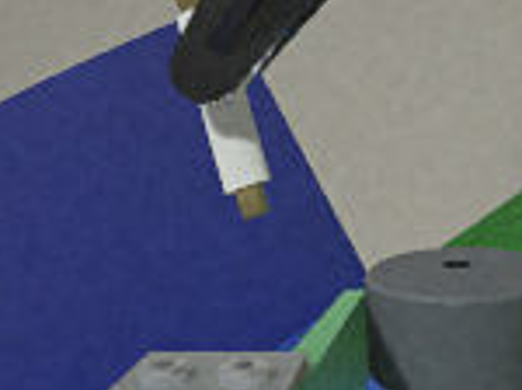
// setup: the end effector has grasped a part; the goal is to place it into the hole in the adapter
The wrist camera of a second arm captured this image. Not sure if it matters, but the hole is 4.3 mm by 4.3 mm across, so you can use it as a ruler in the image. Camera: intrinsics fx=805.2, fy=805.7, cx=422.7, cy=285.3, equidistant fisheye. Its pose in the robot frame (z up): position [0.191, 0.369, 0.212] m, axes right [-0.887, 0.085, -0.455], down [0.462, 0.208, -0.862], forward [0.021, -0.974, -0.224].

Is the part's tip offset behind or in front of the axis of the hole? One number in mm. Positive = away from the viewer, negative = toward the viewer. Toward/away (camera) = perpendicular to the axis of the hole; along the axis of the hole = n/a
-4.5

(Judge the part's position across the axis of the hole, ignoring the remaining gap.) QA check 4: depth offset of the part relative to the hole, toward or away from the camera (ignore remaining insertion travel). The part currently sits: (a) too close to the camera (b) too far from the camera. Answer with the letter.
a

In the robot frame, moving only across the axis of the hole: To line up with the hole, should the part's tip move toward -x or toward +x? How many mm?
-x, 27.7 mm

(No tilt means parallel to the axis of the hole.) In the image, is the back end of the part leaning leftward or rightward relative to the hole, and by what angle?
Leftward, 14°

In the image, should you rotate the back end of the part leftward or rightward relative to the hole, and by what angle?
Rightward, 14°

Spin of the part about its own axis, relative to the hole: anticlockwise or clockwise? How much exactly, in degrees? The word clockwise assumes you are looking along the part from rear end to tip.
Hard to tell from this view: probably between 43° clockwise and 23° anticlockwise. A closer look or another angle would help.

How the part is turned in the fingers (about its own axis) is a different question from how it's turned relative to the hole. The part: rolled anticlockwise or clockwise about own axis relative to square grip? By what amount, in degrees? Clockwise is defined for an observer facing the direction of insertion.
Unclear from this view: probably between 23° clockwise and 42° anticlockwise. A closer look or another angle would help.

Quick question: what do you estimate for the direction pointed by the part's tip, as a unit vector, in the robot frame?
[0.18, 0.15, -0.97]

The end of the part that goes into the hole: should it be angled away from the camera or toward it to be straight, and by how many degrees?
Away from the camera, 13°

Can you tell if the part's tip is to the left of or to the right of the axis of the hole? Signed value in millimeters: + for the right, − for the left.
-30.4

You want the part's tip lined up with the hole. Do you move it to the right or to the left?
Right

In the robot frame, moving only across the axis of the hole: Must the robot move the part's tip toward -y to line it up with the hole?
Yes

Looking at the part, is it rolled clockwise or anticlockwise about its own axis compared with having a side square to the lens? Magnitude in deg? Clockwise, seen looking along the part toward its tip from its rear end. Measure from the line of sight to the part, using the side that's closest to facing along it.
Hard to tell from this view: somewhere between 30° clockwise and 35° anticlockwise. I'd look again from closer, or from another side.

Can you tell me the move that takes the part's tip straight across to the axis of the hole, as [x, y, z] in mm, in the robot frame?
[-27.7, -4.5, -12.6]

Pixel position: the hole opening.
[457, 264]

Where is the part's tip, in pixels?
[257, 216]

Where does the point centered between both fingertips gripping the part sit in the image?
[205, 85]

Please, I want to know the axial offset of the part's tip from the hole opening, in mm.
10.3 mm

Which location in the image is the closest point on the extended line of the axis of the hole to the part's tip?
[456, 200]

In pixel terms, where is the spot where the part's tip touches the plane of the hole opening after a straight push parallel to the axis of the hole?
[262, 282]
